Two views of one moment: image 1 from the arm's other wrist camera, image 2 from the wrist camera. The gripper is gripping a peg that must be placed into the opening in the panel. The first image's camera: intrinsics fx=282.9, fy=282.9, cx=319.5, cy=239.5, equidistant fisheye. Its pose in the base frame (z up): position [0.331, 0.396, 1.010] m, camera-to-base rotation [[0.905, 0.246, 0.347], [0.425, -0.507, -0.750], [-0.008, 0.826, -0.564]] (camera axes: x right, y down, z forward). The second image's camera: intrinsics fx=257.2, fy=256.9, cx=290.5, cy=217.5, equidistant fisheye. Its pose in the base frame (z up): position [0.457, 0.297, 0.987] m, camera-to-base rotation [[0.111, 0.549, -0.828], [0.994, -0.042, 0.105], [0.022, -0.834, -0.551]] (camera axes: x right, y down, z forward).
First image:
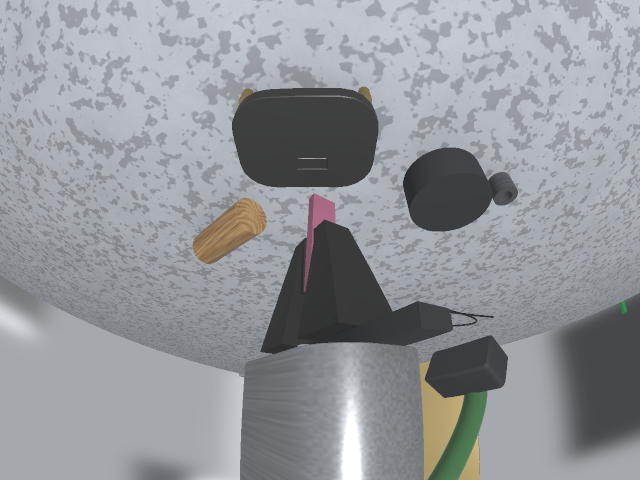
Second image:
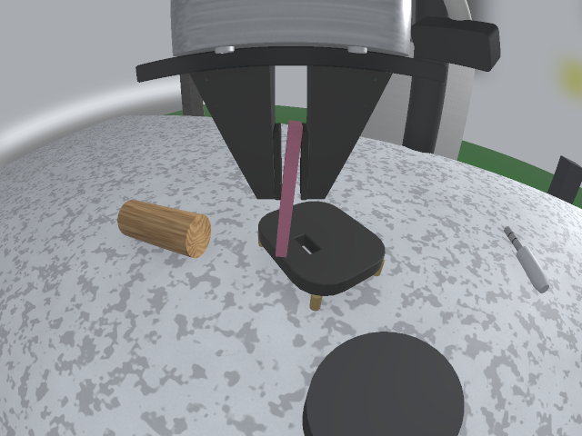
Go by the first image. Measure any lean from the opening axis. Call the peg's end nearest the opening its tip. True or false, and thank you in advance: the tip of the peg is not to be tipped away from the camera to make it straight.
True
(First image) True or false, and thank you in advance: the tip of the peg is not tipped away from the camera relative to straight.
False
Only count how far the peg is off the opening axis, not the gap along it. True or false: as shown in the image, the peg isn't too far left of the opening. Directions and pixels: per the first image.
True
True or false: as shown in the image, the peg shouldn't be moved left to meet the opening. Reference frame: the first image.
False
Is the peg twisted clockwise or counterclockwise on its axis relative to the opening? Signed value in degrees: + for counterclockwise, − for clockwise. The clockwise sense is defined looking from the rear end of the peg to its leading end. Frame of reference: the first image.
-31.6
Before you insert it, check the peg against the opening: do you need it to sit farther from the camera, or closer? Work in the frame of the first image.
Closer
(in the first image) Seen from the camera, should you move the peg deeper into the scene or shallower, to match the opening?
Shallower
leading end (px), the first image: [322, 201]
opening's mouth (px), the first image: [311, 164]
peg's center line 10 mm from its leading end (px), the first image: [321, 215]
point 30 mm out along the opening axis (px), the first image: [309, 213]
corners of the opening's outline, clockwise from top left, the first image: [296, 159], [326, 158], [326, 169], [297, 169]
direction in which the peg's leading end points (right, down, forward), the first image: [0.01, -0.76, 0.65]
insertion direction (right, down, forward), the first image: [0.01, -0.83, 0.56]
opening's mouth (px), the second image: [307, 243]
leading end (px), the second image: [281, 247]
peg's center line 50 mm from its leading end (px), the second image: [295, 126]
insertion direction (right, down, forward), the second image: [-0.02, 0.83, 0.55]
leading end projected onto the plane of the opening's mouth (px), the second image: [281, 261]
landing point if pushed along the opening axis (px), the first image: [322, 189]
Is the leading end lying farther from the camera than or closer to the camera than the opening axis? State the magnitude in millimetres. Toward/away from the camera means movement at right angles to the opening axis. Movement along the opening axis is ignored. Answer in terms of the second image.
closer, 13.5 mm
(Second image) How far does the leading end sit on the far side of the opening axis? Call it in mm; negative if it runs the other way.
-13.5
